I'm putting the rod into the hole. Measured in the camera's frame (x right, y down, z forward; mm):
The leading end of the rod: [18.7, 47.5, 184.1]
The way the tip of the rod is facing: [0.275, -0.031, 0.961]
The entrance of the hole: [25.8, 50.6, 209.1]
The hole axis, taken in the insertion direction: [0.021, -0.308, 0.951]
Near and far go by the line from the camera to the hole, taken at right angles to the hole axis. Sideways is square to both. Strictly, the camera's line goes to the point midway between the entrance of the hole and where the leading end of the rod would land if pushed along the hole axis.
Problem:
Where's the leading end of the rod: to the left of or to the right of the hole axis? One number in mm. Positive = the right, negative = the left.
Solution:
-5
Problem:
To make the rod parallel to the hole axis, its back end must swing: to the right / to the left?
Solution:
Right
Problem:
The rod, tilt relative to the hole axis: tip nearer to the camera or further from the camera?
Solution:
Further
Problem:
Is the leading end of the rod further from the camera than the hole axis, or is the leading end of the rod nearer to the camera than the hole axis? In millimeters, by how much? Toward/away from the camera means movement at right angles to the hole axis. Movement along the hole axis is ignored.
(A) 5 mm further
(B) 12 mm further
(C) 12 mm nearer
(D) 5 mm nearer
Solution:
C
